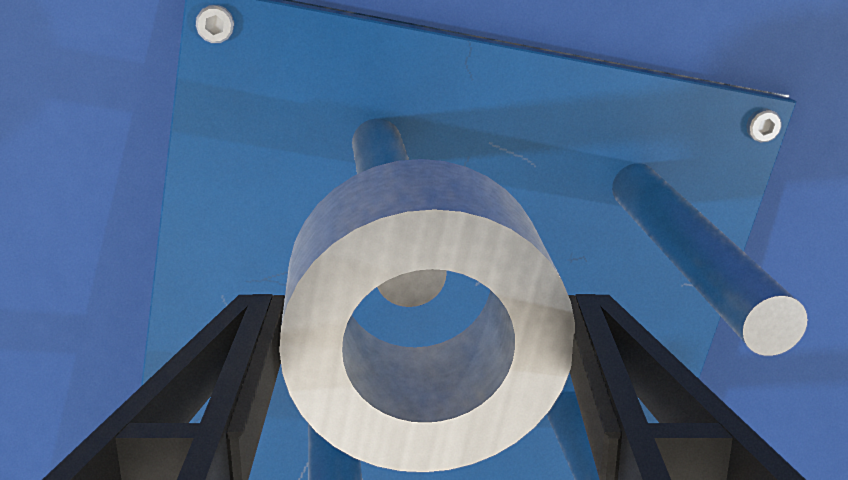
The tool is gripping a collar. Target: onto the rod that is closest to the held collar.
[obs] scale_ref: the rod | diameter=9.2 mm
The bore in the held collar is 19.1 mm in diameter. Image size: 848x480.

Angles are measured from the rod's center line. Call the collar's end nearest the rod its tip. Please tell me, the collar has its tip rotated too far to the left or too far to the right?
Too far to the right.

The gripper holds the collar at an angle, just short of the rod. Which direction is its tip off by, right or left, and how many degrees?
Right, 2 degrees

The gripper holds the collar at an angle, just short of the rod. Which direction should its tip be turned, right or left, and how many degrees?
Left, 2 degrees

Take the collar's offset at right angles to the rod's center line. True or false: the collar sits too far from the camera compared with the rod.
True

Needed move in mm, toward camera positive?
0.8 mm
